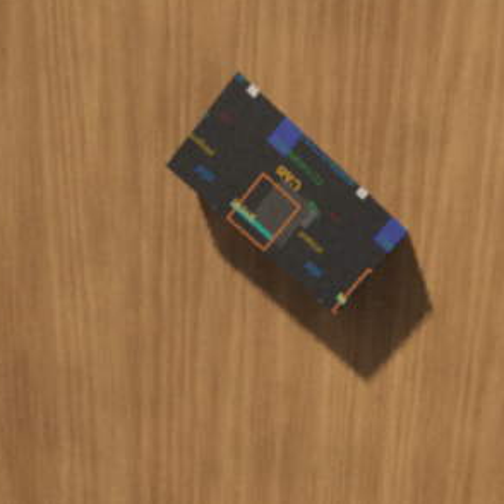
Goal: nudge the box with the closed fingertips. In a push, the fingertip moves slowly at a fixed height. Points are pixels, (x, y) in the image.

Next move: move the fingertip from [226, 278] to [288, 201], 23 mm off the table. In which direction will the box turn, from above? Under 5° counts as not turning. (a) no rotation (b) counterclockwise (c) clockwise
a
